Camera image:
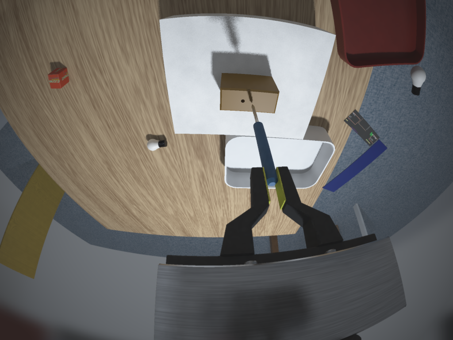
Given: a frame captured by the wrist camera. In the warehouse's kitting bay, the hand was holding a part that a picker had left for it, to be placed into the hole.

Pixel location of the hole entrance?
[242, 101]
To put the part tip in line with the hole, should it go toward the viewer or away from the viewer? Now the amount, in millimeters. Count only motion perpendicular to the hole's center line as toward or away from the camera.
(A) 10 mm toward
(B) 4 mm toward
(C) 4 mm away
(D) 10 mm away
B
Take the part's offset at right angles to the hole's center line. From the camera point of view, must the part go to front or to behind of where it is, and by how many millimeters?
To front, 4 mm
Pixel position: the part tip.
[252, 104]
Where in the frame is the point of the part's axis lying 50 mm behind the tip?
[262, 143]
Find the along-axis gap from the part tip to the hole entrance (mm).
2 mm
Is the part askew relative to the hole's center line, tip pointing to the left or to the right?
left
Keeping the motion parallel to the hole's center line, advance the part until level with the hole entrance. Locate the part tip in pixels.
[252, 103]
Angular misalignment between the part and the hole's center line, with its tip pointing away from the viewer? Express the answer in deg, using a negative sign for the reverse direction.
-0.6
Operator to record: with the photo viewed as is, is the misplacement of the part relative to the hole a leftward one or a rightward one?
Rightward
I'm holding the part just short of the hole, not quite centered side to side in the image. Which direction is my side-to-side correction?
Leftward.
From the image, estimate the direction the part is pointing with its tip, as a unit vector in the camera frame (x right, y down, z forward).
[-0.03, -0.76, 0.65]
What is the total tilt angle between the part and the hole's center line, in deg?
2.8°
